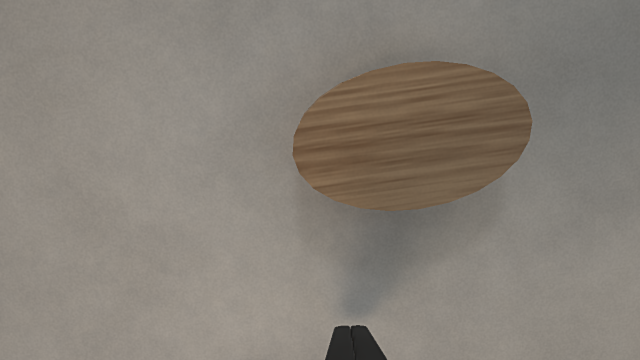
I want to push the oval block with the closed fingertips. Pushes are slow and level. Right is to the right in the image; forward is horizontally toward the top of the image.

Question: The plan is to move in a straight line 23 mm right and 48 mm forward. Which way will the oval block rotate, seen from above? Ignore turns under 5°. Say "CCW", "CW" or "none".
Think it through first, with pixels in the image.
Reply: The push goes from [350, 333] to [438, 168].
In the image, it goes mostly up.
The center of mass is at [405, 135].
The push's line passes right of the center of mass.
Pushing up, right of the center of mass, turns it counterclockwise.
Answer: CCW
